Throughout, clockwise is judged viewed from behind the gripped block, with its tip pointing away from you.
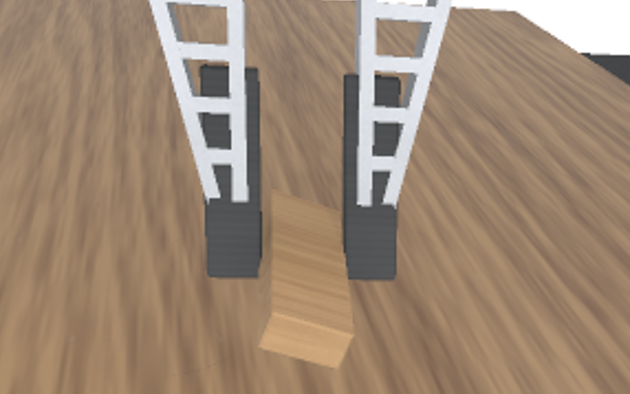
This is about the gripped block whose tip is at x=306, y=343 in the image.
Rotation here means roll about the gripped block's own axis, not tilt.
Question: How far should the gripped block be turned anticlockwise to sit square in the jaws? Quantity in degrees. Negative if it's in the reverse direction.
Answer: -19
